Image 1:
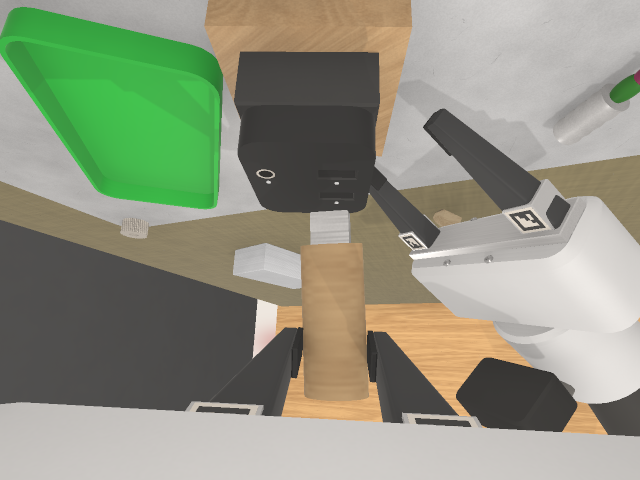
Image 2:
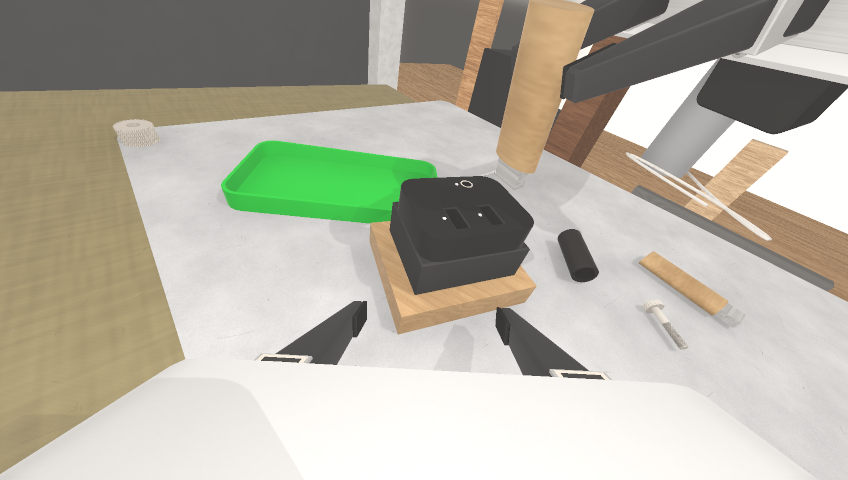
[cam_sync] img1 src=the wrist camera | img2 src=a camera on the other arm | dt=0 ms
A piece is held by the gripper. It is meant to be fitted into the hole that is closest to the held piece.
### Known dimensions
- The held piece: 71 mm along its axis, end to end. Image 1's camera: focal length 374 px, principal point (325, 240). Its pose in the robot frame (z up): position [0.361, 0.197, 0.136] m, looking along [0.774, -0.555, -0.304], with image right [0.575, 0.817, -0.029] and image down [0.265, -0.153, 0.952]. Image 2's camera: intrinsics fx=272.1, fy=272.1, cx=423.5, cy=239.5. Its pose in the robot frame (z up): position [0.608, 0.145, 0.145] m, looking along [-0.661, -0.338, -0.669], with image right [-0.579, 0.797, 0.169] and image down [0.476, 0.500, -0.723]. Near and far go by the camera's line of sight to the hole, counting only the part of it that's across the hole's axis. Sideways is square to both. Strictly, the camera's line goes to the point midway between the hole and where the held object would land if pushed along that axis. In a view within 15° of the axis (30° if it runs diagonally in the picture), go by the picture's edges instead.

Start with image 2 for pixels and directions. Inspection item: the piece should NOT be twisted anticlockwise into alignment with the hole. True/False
True

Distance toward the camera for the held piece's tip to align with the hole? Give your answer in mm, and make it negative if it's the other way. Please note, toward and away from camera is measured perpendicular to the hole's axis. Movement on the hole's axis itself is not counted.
5.2

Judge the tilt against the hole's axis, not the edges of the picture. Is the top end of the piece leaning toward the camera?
Yes

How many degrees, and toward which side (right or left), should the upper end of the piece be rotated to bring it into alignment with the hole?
6° to the right

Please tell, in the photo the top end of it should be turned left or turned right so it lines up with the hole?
right

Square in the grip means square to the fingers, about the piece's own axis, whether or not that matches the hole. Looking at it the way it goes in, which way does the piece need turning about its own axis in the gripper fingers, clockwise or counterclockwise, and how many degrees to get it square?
9° clockwise

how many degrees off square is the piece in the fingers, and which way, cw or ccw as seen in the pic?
9° ccw
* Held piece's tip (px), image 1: (330, 212)
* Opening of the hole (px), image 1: (337, 175)
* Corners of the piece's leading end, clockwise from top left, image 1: (310, 212), (346, 209), (348, 212), (313, 214)
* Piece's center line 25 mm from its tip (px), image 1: (332, 275)
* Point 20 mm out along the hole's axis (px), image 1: (336, 219)
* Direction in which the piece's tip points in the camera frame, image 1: [-0.03, -0.99, 0.10]
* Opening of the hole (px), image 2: (491, 214)
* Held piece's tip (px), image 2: (508, 181)
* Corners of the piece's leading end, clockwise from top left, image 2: (495, 175), (504, 172), (522, 187), (513, 191)
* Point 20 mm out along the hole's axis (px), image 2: (504, 182)
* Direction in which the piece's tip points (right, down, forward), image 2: [0.00, 0.65, 0.76]
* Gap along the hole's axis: 19.1 mm
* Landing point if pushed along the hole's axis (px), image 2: (496, 210)
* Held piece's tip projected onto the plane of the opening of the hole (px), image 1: (331, 169)

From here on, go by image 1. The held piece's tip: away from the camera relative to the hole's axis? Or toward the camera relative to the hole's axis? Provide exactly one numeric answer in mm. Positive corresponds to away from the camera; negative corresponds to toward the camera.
-4.8

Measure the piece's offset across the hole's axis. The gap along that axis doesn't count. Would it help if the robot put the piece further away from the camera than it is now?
Yes

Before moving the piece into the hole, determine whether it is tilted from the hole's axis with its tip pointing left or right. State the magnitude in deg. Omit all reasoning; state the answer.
Left, 3 degrees

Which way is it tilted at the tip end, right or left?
left
